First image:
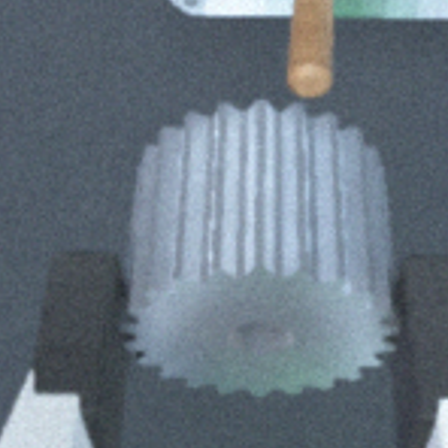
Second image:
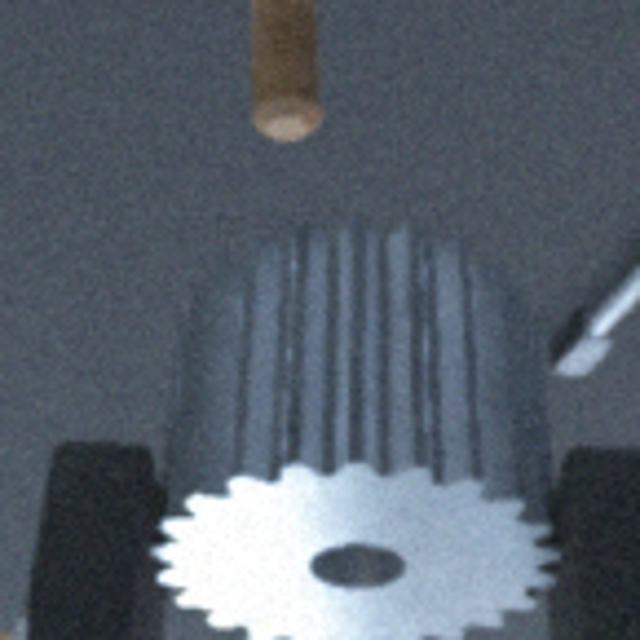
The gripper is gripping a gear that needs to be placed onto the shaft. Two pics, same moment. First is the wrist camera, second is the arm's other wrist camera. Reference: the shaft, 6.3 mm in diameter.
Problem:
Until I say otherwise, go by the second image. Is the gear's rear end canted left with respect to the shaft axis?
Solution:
yes

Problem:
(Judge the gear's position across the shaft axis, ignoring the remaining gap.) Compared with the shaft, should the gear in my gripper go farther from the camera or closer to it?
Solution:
It should go closer to the camera.

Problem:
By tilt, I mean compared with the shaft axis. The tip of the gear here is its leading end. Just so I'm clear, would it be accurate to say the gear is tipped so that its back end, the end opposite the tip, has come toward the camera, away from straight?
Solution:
Yes

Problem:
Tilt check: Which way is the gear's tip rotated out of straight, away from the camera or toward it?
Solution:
The tip is rotated 8° away from the camera.

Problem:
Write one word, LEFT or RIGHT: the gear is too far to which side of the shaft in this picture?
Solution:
RIGHT

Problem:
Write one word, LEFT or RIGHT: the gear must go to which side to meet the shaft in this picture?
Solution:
LEFT
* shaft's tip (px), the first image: [309, 87]
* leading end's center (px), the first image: [261, 178]
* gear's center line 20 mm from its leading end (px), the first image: [259, 328]
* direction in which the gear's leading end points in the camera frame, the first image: [0.01, -0.73, 0.68]
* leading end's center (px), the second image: [358, 333]
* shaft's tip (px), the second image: [287, 129]
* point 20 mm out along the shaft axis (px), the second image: [293, 322]
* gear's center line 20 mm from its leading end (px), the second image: [356, 552]
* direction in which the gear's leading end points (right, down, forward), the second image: [0.01, -0.73, 0.68]
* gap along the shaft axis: 20.2 mm
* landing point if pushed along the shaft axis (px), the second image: [346, 140]
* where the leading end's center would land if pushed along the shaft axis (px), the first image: [270, 72]
